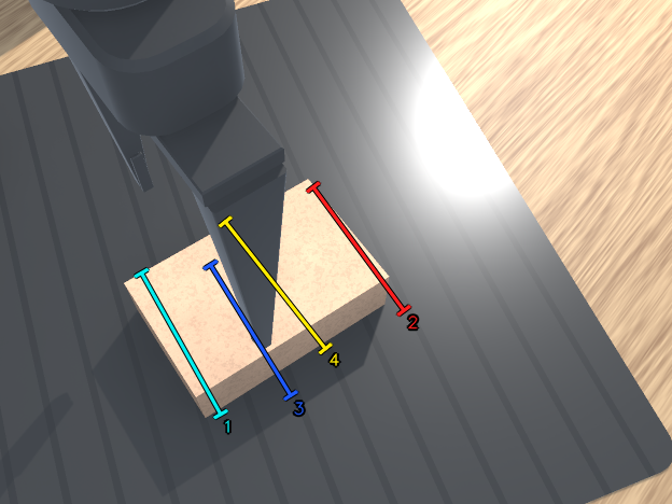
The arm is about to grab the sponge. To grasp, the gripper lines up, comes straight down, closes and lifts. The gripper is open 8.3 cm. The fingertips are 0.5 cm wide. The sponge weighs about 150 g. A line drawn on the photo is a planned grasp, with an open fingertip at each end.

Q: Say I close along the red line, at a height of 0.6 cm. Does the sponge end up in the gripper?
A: No
